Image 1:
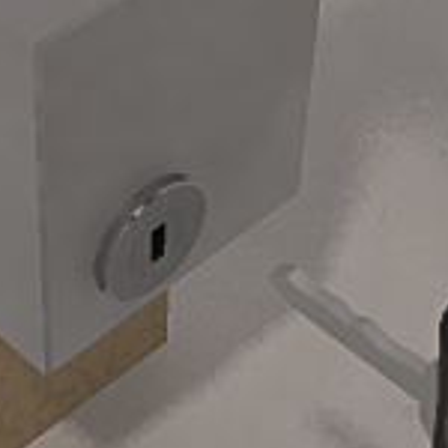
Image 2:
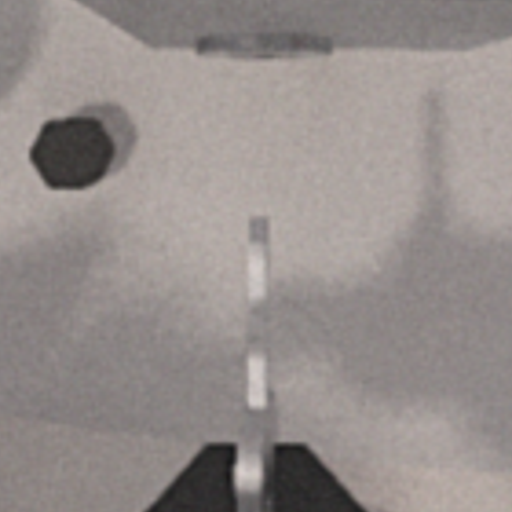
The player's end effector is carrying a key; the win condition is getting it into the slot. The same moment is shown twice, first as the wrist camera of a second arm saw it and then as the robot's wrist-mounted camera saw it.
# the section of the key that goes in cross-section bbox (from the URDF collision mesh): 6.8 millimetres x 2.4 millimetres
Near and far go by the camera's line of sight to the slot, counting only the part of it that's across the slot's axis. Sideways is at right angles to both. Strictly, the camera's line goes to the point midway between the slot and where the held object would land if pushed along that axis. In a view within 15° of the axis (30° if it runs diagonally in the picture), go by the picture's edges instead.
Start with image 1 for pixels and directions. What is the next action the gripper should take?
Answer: Twist the key 7° clockwise, as seen from its tail end. Shift the key 7.1 mm toward the bottom of the picture and 12.1 mm further from the camera. Then guide it straight in.
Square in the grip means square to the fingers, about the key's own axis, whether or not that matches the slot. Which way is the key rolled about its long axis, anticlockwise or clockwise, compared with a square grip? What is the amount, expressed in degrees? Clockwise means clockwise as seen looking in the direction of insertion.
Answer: Can't tell exactly from this view: somewhere between 15° clockwise and 14° anticlockwise. A closer look or another angle would help.
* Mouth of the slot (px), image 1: (157, 243)
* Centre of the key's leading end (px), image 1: (276, 271)
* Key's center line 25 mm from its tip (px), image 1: (414, 374)
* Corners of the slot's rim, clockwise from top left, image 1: (150, 231), (165, 221), (164, 254), (149, 264)
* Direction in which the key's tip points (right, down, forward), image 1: [-0.68, -0.53, 0.51]
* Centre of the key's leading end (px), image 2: (258, 218)
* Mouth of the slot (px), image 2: (264, 55)
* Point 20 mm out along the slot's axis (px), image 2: (264, 181)
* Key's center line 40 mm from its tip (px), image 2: (258, 477)
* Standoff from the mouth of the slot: 24.2 mm
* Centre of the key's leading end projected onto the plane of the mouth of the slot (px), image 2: (258, 48)
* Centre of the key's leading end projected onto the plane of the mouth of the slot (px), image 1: (155, 181)
